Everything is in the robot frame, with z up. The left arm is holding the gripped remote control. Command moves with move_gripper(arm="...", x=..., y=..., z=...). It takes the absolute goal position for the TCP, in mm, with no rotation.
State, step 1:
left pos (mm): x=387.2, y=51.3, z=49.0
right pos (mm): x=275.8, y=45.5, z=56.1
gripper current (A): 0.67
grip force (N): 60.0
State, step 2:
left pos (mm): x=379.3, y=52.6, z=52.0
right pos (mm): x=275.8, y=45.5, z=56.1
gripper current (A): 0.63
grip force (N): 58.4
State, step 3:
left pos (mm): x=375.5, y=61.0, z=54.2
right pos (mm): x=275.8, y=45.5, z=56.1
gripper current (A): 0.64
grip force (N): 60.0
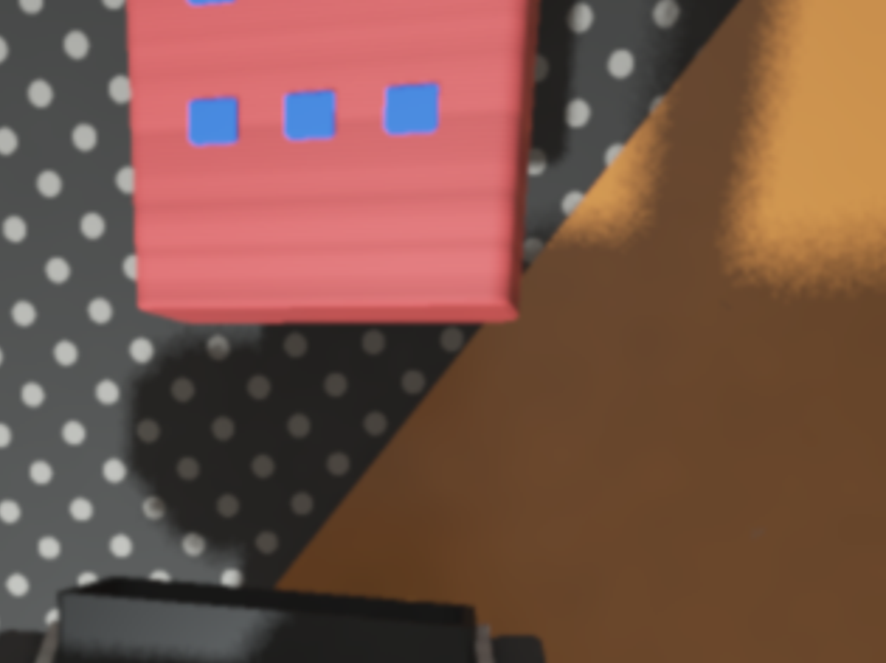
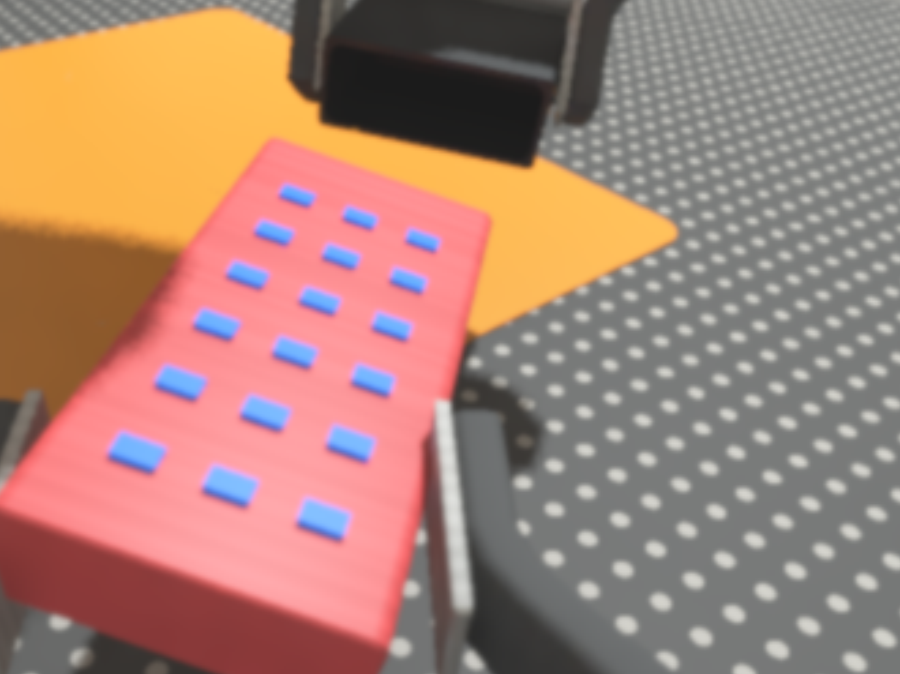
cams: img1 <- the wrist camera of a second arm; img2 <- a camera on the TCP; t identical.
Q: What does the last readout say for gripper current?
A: 0.64 A

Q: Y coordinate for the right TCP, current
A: 45.5
